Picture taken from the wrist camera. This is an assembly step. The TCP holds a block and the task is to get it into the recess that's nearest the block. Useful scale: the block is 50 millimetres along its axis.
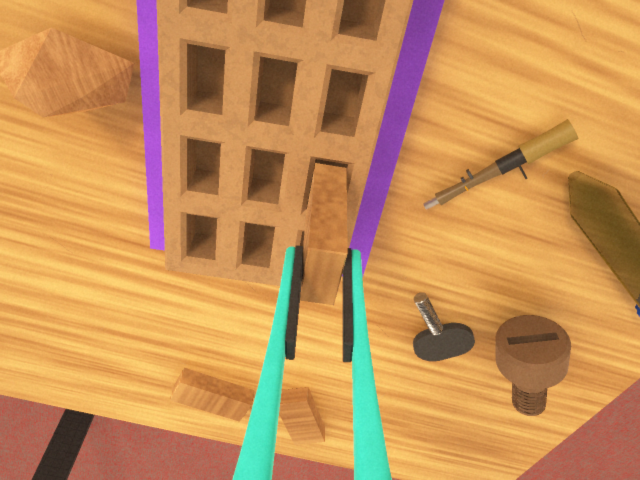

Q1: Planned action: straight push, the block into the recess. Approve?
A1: Yes. It's lined up and straight, so slide it straight in.

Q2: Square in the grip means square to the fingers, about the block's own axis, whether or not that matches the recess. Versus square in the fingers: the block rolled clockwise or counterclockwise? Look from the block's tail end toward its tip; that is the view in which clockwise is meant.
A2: clockwise

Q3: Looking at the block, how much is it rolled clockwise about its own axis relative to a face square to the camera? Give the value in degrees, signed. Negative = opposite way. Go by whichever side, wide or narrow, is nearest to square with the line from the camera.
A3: 8
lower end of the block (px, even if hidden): [325, 189]
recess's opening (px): [326, 190]
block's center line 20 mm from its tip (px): [324, 220]
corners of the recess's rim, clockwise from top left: [315, 161], [348, 167], [336, 216], [306, 211]
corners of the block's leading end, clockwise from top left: [316, 163], [345, 168], [334, 214], [307, 210]
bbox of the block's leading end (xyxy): [307, 163, 345, 214]
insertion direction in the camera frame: [0.03, -0.62, 0.78]
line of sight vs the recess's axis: 33°
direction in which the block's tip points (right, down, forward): [0.03, -0.62, 0.78]
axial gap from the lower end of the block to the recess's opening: 0.2 mm
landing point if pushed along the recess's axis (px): [325, 189]
